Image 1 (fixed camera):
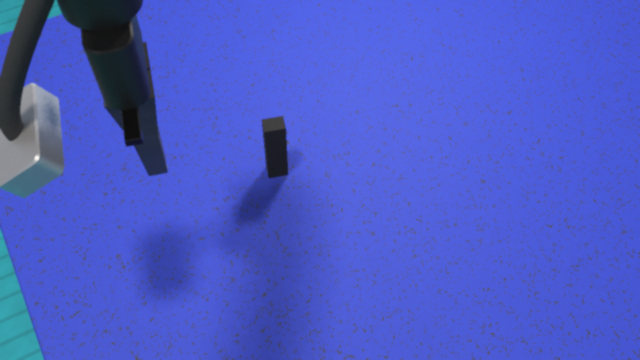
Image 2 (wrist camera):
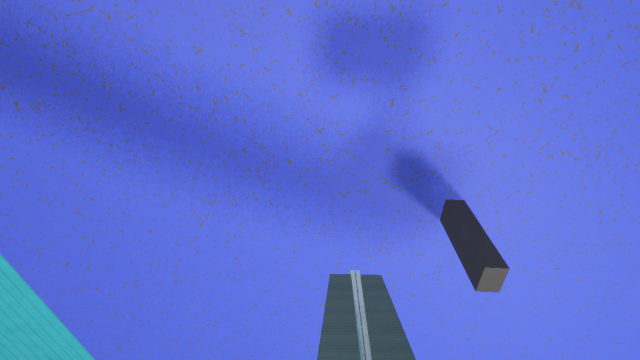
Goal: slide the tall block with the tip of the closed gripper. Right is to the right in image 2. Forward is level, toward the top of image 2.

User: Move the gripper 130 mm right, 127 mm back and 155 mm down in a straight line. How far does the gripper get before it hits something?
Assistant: About 187 mm
